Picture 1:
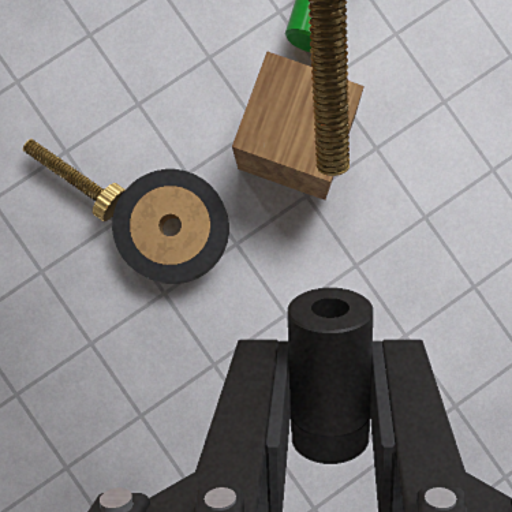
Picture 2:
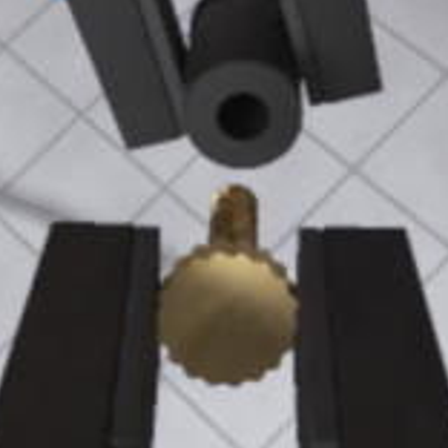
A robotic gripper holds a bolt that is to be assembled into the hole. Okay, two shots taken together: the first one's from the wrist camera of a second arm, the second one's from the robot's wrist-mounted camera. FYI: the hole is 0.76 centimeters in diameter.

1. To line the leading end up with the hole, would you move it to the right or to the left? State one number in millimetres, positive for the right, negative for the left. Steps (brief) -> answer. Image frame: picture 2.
Leading end at (235, 205), hole at (243, 116)
Gap along the axis ≈ 29.8 mm
Pushed straight in, it lands at (236, 105)
Its miss has a component of 6.8 px to the left
Scale that way ≈ 7.19 px/mm
Offset = 6.8 / 7.19 = 0.9 mm
=> 0.9
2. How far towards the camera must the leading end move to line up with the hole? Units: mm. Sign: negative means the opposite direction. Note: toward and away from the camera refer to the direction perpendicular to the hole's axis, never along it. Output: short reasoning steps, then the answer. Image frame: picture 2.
Picture 2: leading end at (235, 205), hole at (243, 116)
Picture 1: leading end at (333, 167), hole at (330, 307)
Let g be the gap along the axis, d the offset away from picture 2's camera, and s the offset to the right in picture 2
s ≈ -1.0 mm
In picture 2 it looks 10.9 mm out along the axis: 0.42 g + 0.91 d = 10.9
In picture 1 it looks 24.4 mm out along the axis: 0.86 g + 0.5 d + 0.13 s = 24.4
Solving: g = 29.5 mm, d = -1.6 mm
=> -1.6
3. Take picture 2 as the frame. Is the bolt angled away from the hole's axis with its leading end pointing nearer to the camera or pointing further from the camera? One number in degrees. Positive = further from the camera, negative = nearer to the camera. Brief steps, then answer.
If it were straight, the bolt would be seen about 28° from end-on
It's seen about 17° from end-on
Its tail end leans 28 - 17 = 11° nearer to the camera, so its leading end points further from the camera
=> 11
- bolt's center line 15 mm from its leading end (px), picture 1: (330, 87)
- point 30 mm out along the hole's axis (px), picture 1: (330, 162)
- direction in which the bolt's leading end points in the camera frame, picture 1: [0.03, 0.75, 0.66]
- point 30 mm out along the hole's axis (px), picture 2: (242, 219)
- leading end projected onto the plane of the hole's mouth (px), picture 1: (332, 312)
